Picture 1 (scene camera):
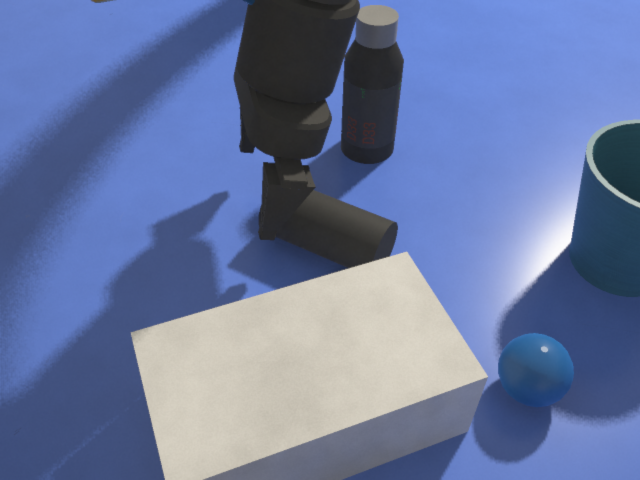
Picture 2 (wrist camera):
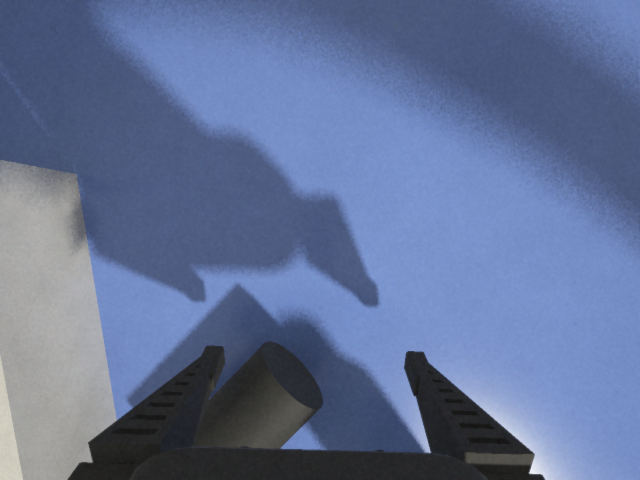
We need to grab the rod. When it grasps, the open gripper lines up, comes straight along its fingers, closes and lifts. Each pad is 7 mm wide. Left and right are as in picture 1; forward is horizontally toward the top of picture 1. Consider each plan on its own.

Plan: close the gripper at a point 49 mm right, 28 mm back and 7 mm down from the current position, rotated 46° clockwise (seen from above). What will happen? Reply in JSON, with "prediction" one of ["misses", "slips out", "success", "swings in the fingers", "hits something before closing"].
{"prediction": "success"}

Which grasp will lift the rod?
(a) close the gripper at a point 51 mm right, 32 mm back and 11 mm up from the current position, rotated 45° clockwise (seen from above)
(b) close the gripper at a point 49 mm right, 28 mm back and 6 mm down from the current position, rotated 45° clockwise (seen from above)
(b)

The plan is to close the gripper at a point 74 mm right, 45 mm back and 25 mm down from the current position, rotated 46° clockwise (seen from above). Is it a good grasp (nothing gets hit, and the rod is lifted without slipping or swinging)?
No

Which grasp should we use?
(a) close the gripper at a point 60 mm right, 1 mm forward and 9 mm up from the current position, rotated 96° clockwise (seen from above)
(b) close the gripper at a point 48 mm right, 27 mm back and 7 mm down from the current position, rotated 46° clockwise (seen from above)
(b)

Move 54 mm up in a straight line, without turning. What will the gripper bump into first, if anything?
Nothing

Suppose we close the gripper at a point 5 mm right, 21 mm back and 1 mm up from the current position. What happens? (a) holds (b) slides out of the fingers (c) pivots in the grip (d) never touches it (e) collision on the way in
b

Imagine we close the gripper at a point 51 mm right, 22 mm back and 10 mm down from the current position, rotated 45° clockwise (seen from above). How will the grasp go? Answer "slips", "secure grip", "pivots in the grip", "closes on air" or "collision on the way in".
secure grip

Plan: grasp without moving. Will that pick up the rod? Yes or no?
No

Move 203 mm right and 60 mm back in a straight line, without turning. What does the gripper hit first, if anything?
The rod

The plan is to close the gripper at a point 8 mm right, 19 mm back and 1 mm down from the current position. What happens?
It slips out as the fingers close.

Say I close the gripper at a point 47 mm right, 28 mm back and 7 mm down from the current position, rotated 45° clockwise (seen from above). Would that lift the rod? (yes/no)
yes

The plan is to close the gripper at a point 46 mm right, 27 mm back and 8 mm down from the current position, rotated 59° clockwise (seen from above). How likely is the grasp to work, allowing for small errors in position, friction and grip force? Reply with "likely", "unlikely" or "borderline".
likely
